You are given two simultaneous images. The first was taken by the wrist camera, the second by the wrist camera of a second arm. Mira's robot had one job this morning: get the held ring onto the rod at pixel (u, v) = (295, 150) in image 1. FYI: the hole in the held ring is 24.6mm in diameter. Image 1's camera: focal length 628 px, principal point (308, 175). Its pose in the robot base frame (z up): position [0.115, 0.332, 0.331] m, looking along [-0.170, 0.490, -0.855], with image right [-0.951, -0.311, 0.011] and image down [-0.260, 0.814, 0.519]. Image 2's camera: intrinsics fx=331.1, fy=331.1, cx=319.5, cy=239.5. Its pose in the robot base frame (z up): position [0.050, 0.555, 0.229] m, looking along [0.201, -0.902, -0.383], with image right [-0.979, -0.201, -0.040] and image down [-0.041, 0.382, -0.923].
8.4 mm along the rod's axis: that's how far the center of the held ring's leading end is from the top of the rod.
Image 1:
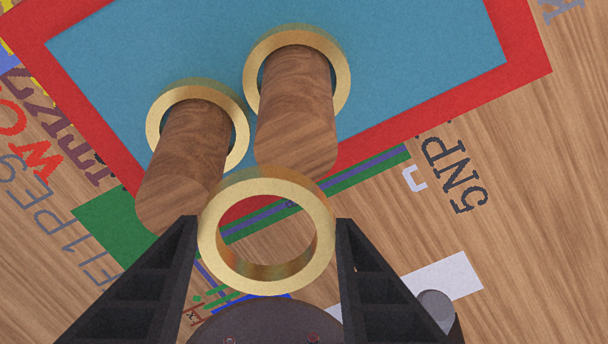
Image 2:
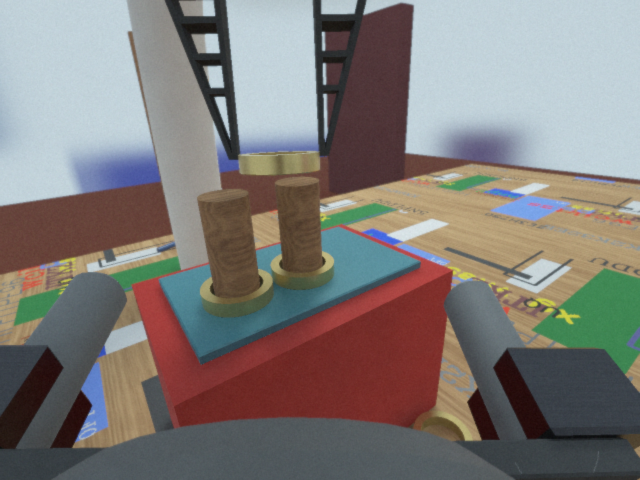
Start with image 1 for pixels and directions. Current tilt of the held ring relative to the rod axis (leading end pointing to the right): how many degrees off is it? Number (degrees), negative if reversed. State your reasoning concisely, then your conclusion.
Leading end at (267, 224)
10 mm back along its center line: (266, 246)
If it were straight, that would be at (265, 249)
The difference has a component of 0.4 px to the right
At about 4.23 px/mm, that's 0.4 / 4.23 = 0.1 mm
Its tail end leans asin(0.1 / 10) = 1° that way, so its leading end points to the left
Answer: -1
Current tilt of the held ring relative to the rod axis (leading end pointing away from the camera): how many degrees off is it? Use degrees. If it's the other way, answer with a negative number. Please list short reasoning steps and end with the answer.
Leading end at (267, 224)
10 mm back along its center line: (266, 246)
If it were straight, that would be at (265, 249)
The difference has a component of 3.0 px nearer to the camera
At about 3.36 px/mm, that's 3.0 / 3.36 = 0.9 mm
Its tail end leans asin(0.9 / 10) = 5° that way, so its leading end points further from the camera
Answer: 5
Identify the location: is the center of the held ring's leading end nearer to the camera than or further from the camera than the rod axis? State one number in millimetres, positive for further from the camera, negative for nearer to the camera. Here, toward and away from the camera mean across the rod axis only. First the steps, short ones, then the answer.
Image 1: leading end at (267, 224), rod at (295, 150)
Image 2: leading end at (280, 170), rod at (297, 181)
Let g be the gap along the axis, d the offset away from image 1's camera, and s the offset to the right in image 1
s ≈ -6.1 mm
In image 1 it looks 18.8 mm out along the axis: 0.48 g + 0.87 d + 0.04 s = 18.8
In image 2 it looks 4.6 mm out along the axis: 0.98 g - 0.21 d - 0.01 s = 4.6
Solving: g = 8.3 mm, d = 17.3 mm
Answer: 17.3
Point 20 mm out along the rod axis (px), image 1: (295, 193)
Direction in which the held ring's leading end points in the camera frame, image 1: [-0.03, -0.44, 0.90]
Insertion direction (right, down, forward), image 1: [-0.01, -0.52, 0.85]
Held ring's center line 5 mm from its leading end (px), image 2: (279, 158)
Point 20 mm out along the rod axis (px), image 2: (294, 137)
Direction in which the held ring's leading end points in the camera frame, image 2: [0.04, 0.95, 0.30]
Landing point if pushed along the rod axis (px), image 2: (282, 190)
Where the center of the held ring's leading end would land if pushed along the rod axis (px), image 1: (268, 205)
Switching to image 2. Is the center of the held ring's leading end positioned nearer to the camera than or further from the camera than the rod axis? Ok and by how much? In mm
Nearer, 16.7 mm
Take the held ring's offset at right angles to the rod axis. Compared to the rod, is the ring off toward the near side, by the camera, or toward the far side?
Toward the near side, 16.7 mm.
